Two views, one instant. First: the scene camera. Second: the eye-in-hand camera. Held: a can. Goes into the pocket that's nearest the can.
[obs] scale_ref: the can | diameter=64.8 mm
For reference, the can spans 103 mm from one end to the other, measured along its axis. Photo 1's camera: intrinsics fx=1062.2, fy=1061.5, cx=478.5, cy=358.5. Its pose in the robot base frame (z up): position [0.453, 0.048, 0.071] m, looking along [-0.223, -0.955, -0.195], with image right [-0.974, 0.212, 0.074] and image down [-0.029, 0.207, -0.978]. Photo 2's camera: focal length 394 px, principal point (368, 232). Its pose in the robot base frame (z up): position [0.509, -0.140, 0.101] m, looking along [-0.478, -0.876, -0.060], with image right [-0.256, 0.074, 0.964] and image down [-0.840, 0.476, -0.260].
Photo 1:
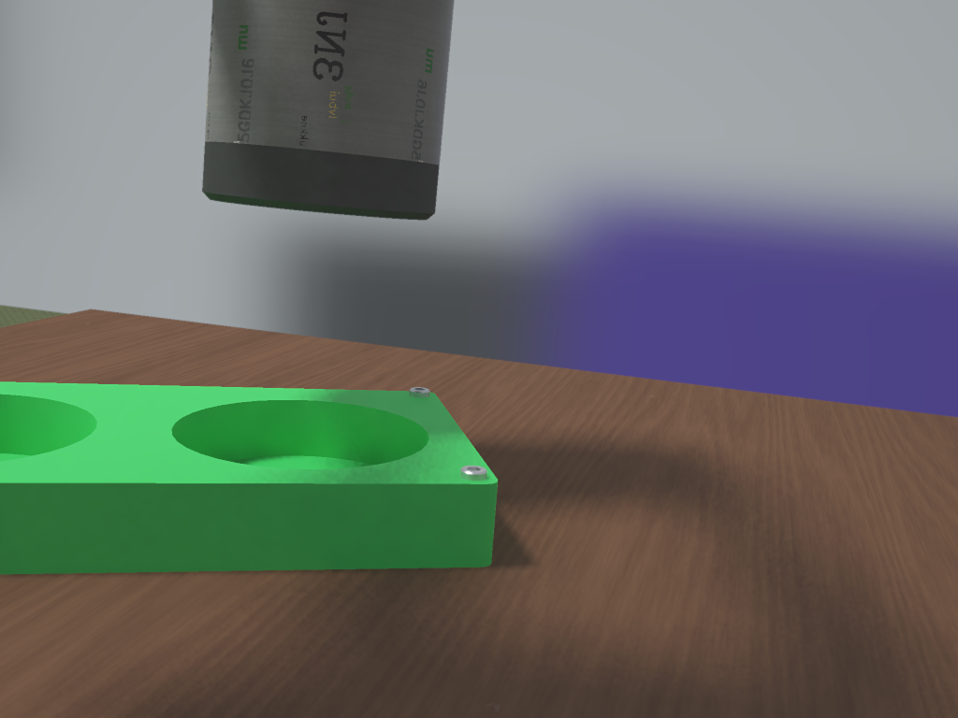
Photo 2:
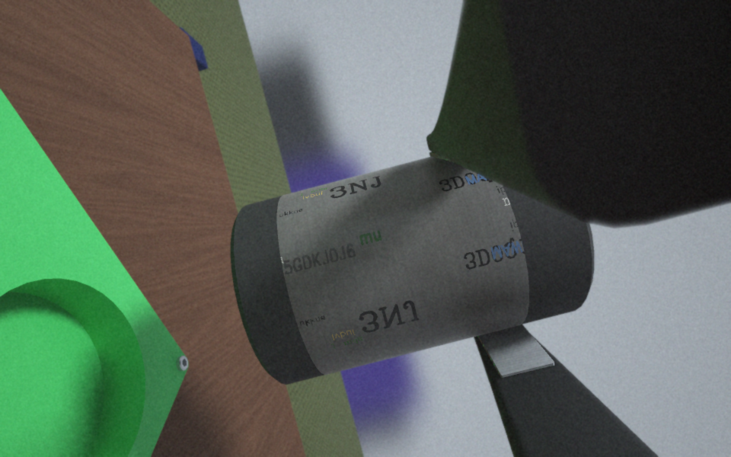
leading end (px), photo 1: (320, 209)
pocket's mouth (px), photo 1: (303, 430)
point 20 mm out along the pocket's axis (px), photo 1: (306, 357)
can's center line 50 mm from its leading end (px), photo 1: (333, 26)
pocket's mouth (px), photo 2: (70, 386)
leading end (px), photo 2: (267, 292)
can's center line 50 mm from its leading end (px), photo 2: (400, 258)
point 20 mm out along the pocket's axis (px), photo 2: (131, 370)
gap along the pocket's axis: 57 mm
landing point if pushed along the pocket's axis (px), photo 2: (121, 331)
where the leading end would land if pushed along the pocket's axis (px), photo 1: (311, 404)
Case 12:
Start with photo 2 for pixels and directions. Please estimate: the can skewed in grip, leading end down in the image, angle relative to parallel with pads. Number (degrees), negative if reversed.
-1
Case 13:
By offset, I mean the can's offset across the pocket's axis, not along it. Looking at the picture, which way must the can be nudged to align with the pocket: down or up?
Down
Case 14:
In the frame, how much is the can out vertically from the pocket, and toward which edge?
13 mm, toward the top edge
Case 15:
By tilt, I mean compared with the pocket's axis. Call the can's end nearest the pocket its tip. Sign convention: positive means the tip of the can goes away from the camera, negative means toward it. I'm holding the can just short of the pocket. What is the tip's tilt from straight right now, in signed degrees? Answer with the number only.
-3
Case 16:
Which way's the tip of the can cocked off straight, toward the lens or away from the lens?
Toward
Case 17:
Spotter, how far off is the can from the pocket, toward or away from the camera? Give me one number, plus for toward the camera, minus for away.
-25 mm
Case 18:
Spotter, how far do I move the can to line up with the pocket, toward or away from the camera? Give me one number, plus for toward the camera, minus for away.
+25 mm
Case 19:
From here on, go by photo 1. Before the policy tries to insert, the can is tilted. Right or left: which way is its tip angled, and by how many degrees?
Left, 2 degrees
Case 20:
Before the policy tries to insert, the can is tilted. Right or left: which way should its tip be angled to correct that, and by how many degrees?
Right, 2 degrees
